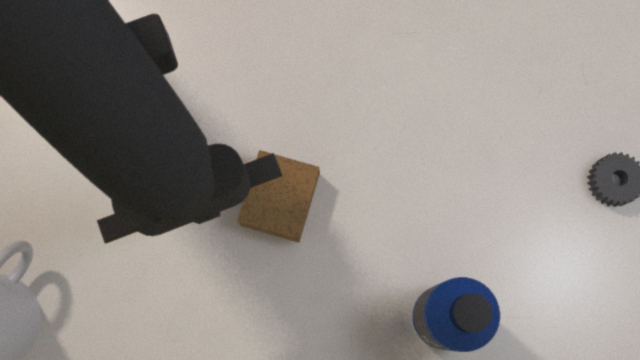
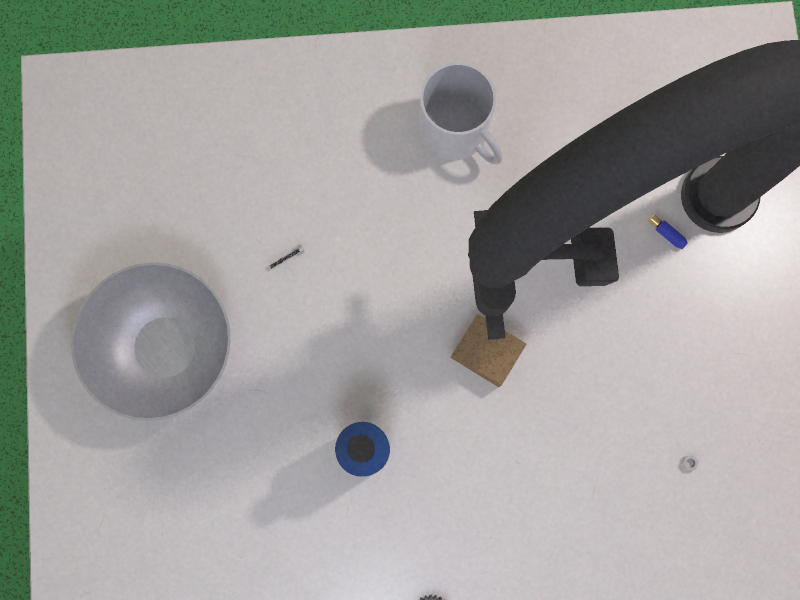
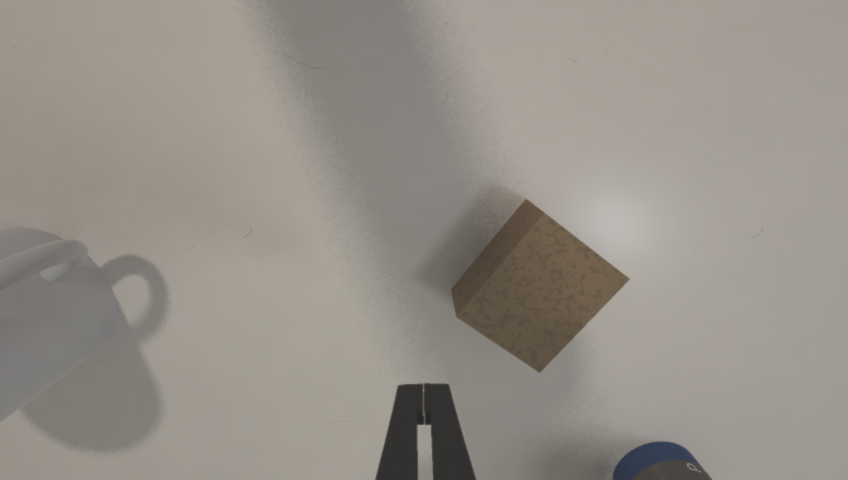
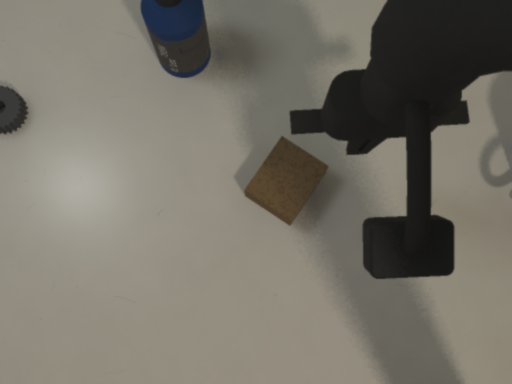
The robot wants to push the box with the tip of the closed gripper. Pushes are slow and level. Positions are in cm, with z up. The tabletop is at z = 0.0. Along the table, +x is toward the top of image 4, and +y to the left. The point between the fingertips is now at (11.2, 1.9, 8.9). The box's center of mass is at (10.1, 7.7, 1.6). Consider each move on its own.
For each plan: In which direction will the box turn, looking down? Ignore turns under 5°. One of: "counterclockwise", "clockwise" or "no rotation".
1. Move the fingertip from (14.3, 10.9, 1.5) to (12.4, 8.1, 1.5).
clockwise
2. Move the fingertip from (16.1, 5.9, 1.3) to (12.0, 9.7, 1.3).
counterclockwise
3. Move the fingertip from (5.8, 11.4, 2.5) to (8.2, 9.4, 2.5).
no rotation
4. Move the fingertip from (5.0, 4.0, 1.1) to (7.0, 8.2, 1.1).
clockwise
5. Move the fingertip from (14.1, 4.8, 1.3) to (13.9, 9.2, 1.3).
counterclockwise
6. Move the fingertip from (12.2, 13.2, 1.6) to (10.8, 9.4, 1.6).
no rotation
